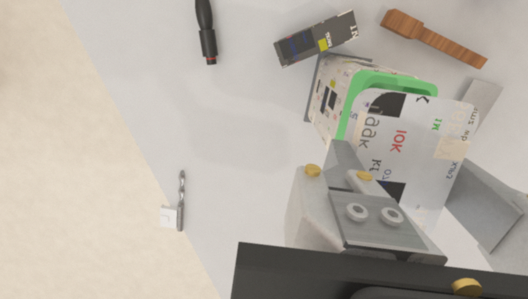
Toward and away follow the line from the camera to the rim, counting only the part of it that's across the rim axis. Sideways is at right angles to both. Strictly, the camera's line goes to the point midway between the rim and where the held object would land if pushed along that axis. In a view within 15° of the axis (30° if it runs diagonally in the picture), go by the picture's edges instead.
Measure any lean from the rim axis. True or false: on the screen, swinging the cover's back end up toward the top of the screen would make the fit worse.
True

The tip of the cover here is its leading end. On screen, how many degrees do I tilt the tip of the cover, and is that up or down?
7°, up

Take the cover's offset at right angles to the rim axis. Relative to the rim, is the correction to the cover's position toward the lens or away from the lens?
Away from the lens

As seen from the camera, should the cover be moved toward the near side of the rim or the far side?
far

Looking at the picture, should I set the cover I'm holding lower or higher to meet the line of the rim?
higher

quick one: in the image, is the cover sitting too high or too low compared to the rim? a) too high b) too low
b

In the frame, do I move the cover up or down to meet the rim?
up
